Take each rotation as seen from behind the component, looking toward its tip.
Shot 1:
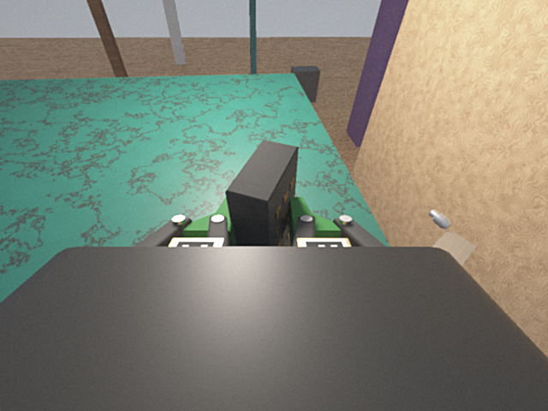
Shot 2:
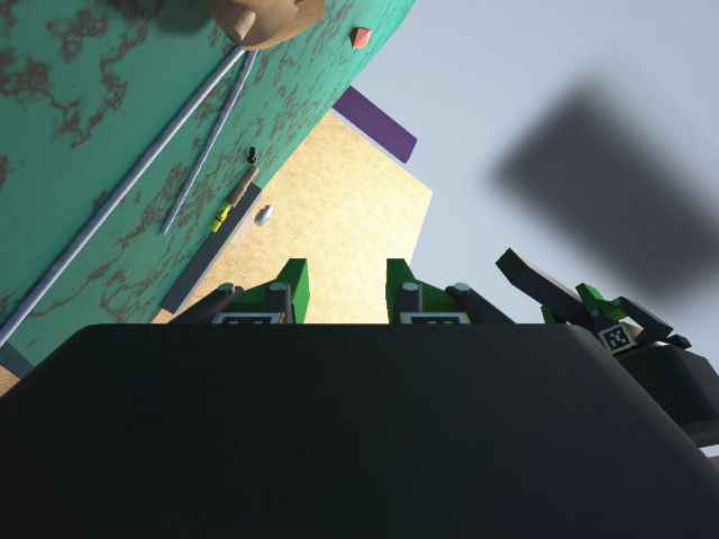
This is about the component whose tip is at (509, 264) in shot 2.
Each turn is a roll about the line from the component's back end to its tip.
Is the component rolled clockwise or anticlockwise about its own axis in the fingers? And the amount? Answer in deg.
20° clockwise
